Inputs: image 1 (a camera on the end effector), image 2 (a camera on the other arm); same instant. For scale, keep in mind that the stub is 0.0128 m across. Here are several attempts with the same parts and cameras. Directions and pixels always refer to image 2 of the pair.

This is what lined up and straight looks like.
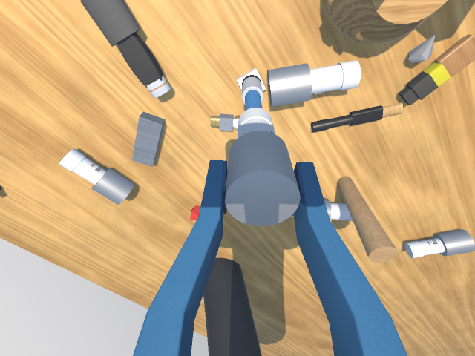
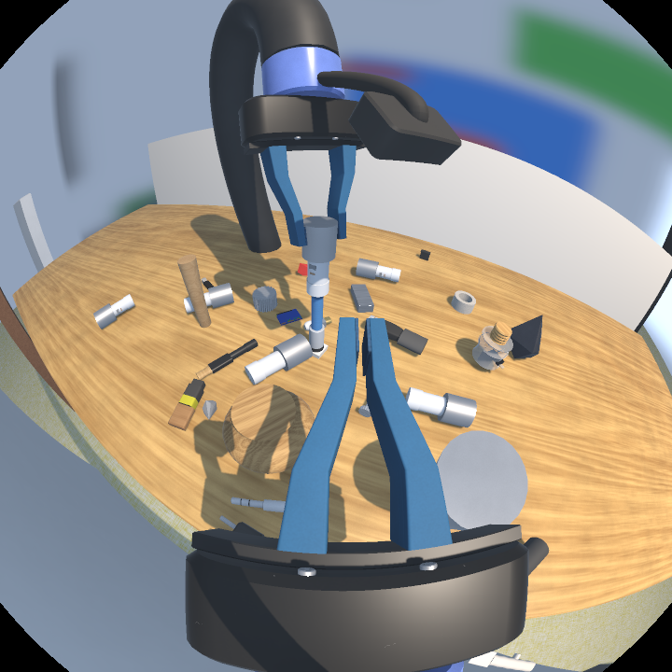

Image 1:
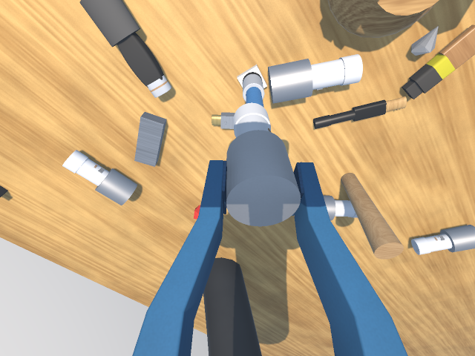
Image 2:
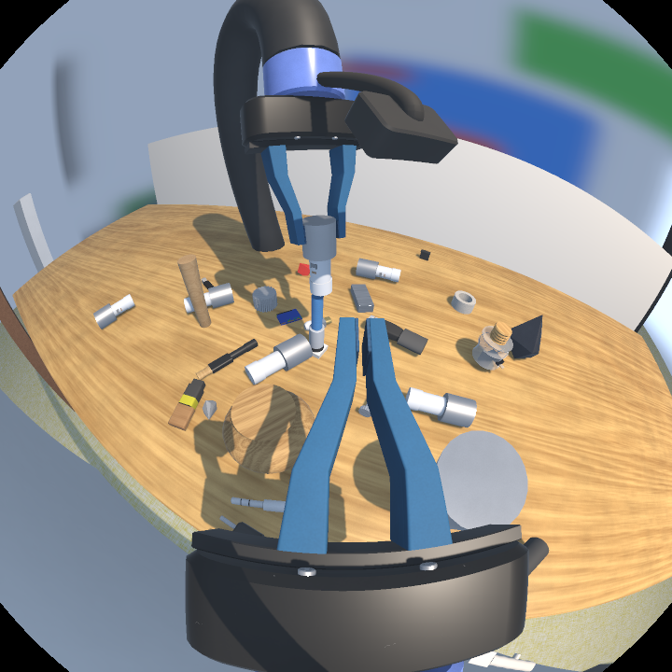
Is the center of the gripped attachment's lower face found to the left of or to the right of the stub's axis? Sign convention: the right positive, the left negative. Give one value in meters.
0.0037
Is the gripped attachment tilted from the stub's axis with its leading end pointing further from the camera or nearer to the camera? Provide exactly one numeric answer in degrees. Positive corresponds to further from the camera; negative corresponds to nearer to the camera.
-2
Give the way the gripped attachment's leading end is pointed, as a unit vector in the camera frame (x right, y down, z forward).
[0.01, 0.74, 0.68]
